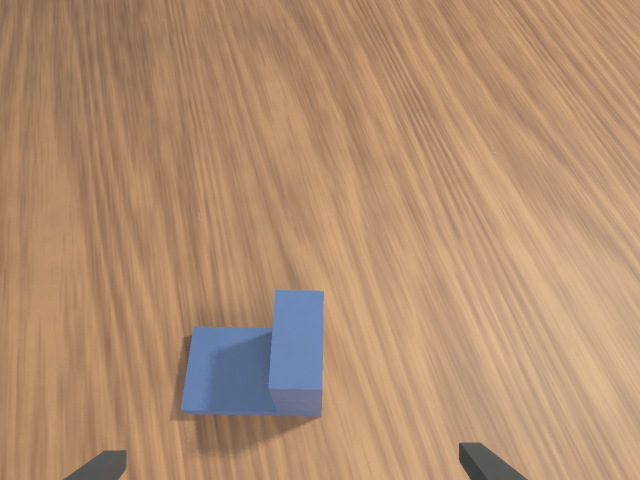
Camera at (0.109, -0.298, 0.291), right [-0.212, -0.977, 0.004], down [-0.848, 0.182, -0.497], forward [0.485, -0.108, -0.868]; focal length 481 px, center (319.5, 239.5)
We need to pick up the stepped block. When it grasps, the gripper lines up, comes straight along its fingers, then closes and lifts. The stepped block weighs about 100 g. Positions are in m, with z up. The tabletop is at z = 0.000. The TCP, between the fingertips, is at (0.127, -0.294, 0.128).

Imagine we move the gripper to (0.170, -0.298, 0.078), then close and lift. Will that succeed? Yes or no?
No

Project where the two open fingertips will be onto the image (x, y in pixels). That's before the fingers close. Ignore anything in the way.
(173, 363) and (404, 359)

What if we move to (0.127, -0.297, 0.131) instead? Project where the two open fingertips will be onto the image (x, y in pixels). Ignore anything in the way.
(133, 455) and (469, 448)

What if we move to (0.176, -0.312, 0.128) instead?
(172, 302) and (456, 297)

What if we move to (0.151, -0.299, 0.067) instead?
(184, 411) and (414, 406)
